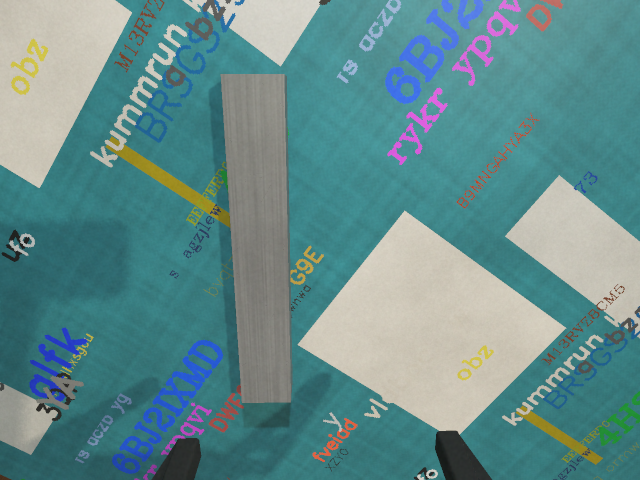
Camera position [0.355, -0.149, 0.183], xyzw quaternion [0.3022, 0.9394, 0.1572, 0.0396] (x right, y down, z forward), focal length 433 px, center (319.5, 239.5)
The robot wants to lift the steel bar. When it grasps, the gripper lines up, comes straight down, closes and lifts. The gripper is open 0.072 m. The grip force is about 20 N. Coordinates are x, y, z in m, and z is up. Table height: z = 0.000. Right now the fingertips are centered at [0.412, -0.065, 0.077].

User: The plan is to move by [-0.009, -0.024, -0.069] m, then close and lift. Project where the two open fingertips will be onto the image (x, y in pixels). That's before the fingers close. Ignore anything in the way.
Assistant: [217, 281] and [381, 277]

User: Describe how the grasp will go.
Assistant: It's held firmly, and lifts cleanly.

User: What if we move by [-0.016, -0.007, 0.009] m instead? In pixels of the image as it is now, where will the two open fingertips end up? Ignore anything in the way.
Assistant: [219, 429] and [480, 422]
